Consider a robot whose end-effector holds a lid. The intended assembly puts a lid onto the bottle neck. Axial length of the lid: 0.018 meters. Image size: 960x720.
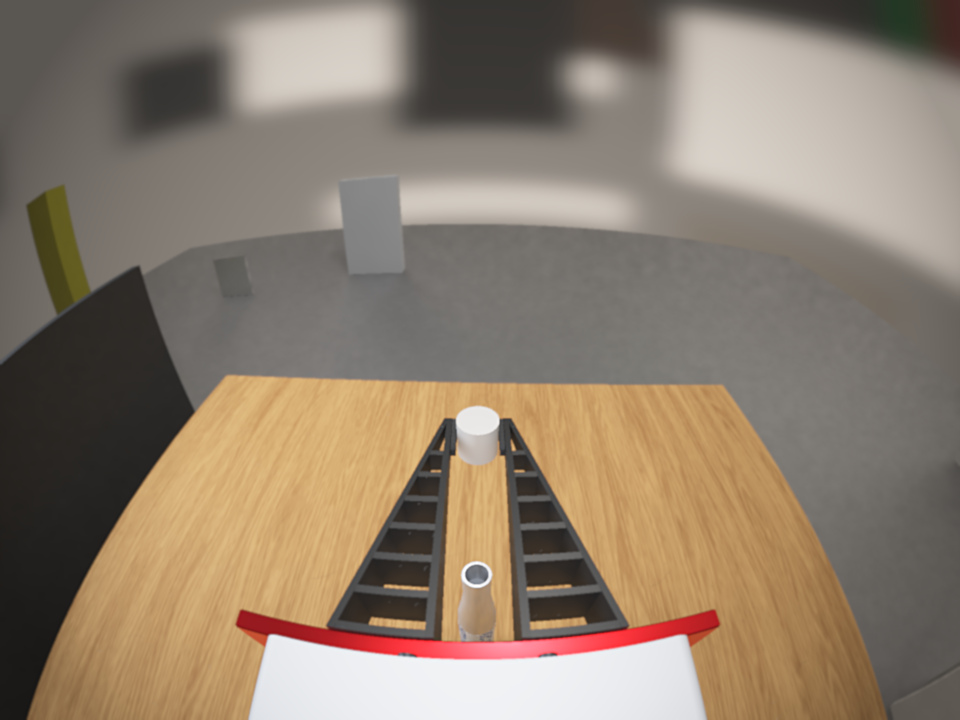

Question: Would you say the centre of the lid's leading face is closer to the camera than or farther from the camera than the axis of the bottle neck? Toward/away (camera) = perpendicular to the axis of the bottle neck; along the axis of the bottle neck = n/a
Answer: Farther
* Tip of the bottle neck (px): [476, 574]
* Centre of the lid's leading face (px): [477, 450]
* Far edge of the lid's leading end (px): [477, 437]
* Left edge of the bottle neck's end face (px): [461, 574]
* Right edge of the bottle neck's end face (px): [491, 574]
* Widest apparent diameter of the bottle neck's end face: 30 px
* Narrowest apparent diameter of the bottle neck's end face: 26 px
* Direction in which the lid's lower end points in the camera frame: [0.00, 0.84, 0.54]
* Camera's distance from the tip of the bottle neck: 16.4 cm
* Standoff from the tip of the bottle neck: 27 mm
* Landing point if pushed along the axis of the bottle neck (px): [477, 489]
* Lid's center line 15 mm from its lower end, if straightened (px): [477, 425]
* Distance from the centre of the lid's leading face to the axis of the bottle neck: 46 mm
